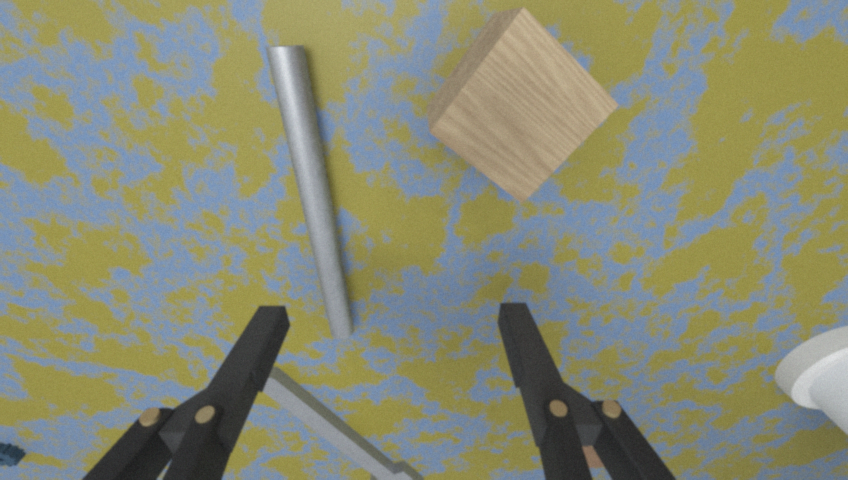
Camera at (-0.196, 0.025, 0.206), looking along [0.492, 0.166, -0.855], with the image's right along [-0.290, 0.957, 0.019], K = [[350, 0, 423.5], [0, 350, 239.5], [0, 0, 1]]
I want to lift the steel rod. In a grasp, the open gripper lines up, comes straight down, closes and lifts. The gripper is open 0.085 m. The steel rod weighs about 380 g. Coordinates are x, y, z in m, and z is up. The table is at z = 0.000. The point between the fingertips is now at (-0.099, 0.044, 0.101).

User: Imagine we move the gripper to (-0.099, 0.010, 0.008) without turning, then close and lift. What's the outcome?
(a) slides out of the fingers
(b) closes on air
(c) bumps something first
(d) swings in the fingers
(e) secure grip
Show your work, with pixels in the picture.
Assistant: Open fingertips: (279, 197) and (418, 196)
Their height above the table: 0.008 m
Way in: clear.
The fingers overlap it by 0.010 m from their tips.
Width at the pads: 0.018 m
Once gripped, the pads press on it head-on.
Weight: about 380 g
Center of mass: (320, 220), 0.016 m horizontally from the middle of where it's gripped
The pads can hold that.
Answer: e
